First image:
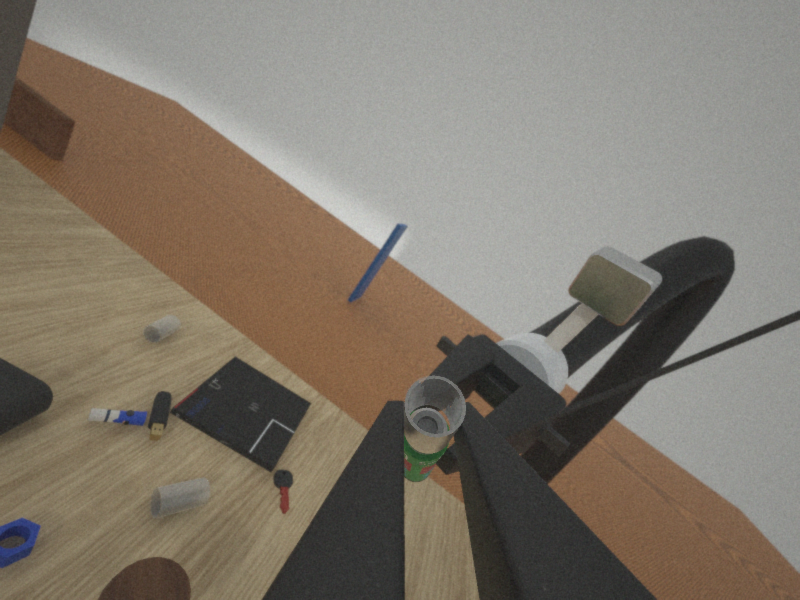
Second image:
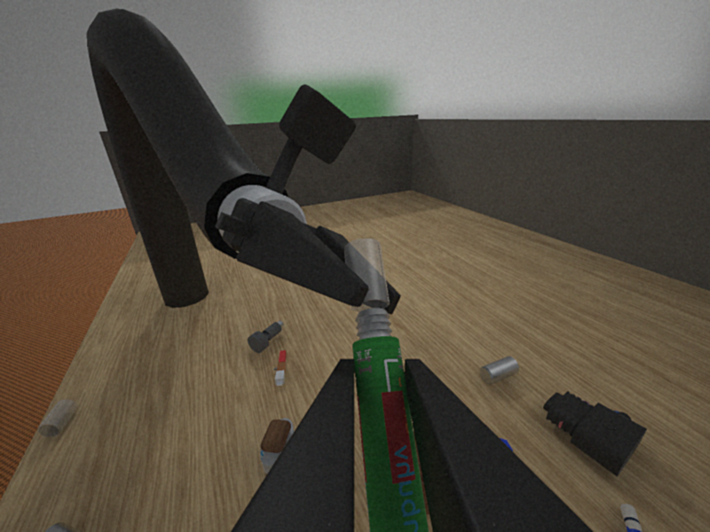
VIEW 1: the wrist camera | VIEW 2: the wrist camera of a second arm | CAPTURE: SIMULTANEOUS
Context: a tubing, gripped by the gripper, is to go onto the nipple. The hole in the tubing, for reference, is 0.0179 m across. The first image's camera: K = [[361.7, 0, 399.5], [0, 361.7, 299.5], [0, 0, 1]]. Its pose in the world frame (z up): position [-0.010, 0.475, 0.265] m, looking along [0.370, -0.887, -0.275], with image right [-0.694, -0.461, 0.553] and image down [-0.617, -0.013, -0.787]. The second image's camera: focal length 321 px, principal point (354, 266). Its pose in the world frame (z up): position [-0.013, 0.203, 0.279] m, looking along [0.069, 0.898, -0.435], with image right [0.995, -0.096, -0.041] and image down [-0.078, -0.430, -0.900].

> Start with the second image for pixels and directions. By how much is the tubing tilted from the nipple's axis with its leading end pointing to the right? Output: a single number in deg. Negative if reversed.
0
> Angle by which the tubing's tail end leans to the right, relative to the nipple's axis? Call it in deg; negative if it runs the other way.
0
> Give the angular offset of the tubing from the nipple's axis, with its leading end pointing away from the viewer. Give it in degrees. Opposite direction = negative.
0
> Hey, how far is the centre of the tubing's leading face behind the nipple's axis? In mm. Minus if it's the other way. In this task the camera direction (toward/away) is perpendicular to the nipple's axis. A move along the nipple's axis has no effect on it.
0.5
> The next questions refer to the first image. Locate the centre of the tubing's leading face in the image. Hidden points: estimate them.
(428, 427)
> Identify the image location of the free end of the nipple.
(427, 426)
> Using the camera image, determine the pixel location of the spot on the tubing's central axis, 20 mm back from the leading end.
(431, 415)
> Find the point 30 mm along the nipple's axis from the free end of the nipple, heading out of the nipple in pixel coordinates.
(433, 408)
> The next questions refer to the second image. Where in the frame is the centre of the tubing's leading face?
(369, 306)
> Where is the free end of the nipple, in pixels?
(371, 312)
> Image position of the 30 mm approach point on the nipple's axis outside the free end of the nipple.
(365, 258)
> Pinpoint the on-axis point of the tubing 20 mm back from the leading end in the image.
(365, 270)
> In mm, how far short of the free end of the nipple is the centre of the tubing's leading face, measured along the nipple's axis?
3.2 mm
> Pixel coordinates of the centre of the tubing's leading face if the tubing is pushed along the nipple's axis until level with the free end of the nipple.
(370, 312)
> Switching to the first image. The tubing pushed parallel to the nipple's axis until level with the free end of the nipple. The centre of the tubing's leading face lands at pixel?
(427, 428)
